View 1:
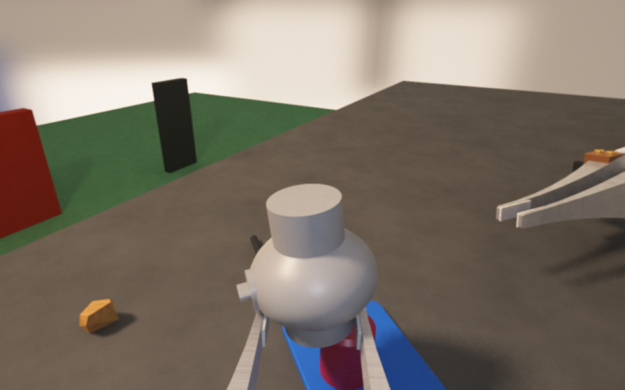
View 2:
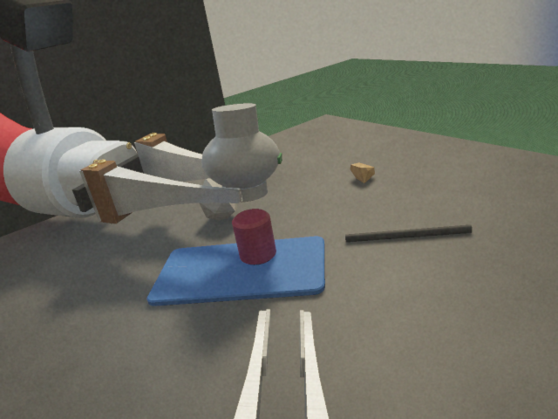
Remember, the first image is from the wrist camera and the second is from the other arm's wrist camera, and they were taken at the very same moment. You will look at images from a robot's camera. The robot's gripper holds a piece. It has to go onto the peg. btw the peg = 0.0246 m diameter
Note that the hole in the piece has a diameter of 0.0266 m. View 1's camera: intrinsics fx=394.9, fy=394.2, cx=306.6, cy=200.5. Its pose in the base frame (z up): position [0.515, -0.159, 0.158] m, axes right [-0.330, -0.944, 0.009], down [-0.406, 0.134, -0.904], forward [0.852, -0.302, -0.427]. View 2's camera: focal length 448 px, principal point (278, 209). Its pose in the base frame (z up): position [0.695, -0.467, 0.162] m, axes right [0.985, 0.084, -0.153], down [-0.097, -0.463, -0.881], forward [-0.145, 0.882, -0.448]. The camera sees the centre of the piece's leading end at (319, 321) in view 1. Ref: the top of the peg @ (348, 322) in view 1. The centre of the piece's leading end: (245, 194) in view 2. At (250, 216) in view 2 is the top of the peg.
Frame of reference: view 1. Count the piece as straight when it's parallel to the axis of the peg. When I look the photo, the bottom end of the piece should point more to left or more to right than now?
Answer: left
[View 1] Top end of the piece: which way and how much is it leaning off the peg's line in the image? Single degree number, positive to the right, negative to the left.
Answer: -7°
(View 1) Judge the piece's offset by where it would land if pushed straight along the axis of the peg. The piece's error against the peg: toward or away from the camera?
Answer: Toward
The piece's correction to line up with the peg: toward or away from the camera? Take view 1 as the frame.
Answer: Away
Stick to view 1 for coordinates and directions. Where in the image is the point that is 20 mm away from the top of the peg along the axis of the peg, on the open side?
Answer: (350, 285)
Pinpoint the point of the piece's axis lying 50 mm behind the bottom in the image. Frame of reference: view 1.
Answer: (305, 215)
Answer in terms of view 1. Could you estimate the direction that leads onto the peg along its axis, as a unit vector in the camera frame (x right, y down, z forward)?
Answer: [-0.01, 0.90, 0.43]
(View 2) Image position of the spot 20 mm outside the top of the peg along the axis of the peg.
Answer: (244, 187)
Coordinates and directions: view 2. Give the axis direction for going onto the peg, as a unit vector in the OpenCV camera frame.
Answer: [0.15, 0.88, 0.45]
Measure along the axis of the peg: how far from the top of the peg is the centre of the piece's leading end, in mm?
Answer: 8.2 mm
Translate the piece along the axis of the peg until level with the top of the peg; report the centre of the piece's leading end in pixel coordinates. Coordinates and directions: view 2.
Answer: (248, 205)
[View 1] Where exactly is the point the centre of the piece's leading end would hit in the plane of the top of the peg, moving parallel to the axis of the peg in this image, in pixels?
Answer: (318, 336)
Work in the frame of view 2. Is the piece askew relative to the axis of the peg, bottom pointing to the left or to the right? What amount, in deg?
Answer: left, 4°
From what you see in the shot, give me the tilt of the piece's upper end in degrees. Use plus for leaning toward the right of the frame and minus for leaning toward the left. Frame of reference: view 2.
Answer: 4°
